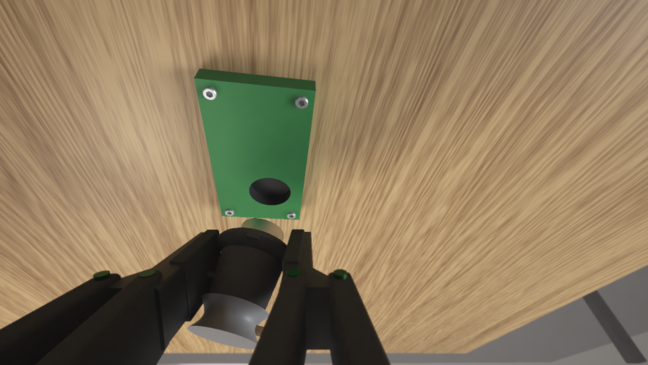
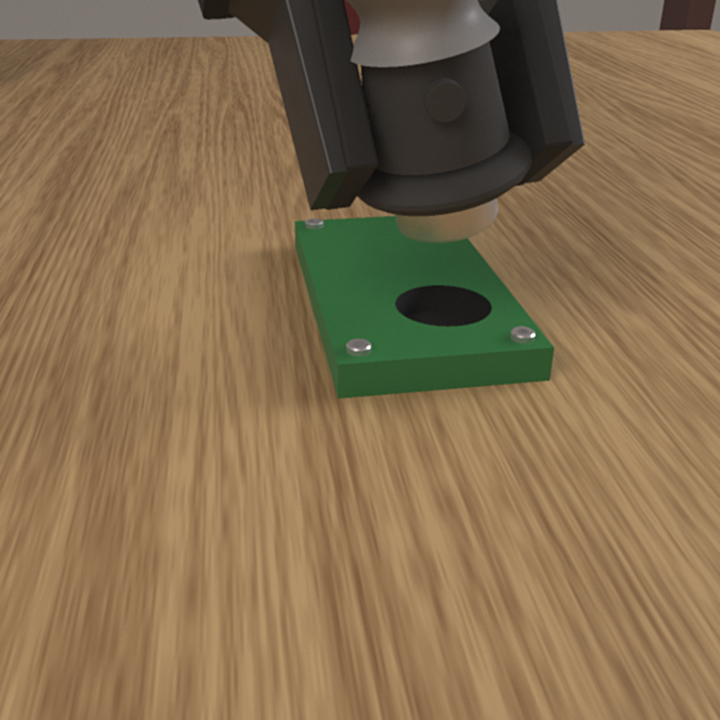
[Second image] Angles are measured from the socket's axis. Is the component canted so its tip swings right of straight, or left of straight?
Right
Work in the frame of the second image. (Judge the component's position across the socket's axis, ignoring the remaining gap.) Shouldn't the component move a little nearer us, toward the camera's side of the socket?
No
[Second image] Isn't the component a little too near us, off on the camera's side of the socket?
Yes
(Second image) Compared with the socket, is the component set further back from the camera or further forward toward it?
Further forward
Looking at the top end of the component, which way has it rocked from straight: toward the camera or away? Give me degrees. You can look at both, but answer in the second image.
Toward the camera, 7.3°
